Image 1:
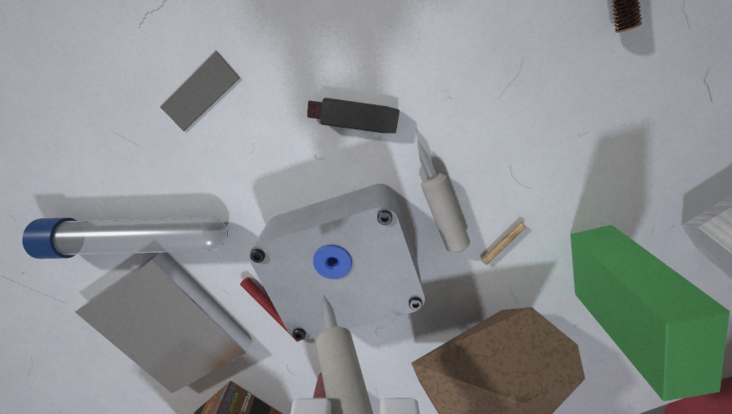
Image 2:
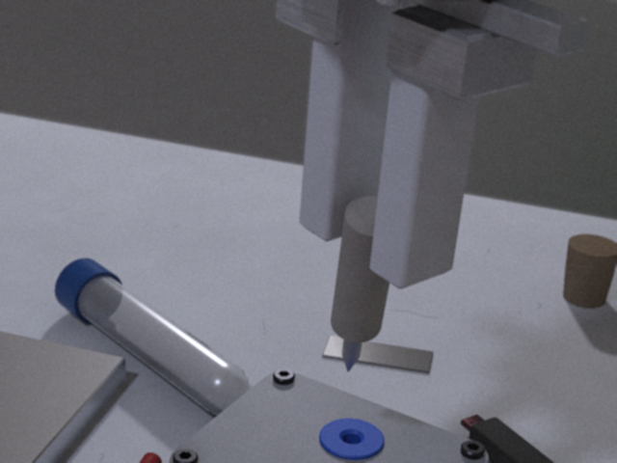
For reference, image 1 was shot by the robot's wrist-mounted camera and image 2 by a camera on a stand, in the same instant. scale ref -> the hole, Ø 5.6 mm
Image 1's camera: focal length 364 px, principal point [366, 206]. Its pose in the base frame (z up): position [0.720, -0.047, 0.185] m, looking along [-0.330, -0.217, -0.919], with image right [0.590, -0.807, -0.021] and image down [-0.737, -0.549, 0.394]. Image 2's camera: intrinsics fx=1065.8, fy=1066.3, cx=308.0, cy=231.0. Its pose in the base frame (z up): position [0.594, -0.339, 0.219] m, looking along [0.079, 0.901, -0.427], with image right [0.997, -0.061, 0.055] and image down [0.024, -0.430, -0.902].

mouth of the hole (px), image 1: [332, 263]
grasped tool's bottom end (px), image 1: [323, 296]
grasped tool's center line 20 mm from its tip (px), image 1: [332, 335]
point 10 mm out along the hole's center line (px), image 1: [330, 274]
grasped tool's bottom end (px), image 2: [348, 370]
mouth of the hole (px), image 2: [351, 436]
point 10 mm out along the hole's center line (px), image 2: [354, 407]
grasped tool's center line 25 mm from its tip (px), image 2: [357, 314]
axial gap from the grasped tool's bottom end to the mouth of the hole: 22.7 mm
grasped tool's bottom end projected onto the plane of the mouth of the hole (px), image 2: [342, 437]
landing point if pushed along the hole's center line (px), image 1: [329, 267]
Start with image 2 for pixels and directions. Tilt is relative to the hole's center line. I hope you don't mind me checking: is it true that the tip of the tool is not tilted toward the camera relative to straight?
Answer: Yes
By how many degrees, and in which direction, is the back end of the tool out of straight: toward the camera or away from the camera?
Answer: 21°, toward the camera
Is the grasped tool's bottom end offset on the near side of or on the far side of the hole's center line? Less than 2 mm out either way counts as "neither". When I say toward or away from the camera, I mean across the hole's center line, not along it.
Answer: neither
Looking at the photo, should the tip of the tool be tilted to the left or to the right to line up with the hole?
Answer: To the right.
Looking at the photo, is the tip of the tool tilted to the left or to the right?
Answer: To the left.
